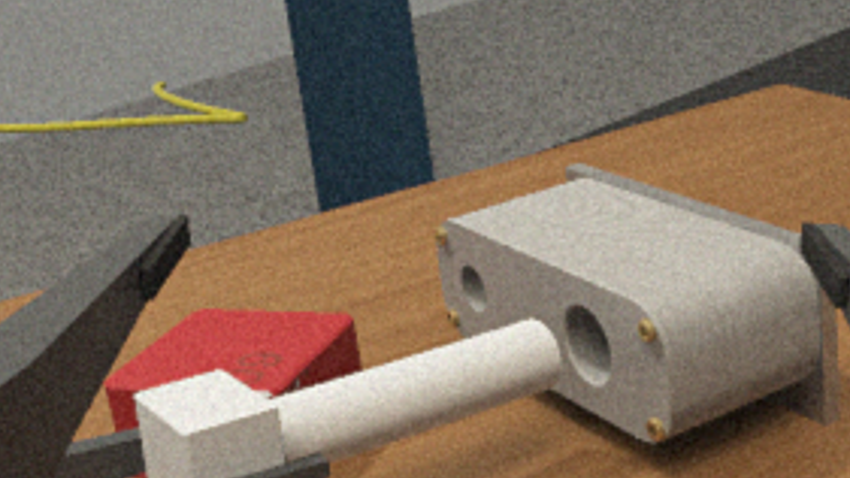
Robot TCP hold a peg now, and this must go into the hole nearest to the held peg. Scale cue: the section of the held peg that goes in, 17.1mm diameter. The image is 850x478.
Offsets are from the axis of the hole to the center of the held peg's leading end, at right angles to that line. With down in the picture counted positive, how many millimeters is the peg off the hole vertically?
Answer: -2 mm
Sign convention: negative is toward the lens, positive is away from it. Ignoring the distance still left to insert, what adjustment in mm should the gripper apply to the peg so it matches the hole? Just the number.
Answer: -5
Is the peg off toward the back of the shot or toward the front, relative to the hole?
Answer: Toward the back
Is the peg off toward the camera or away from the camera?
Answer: away from the camera
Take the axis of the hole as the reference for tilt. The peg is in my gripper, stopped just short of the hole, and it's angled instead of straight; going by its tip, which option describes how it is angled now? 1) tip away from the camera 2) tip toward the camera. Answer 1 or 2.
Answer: 1
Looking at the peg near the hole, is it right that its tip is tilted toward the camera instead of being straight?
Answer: No
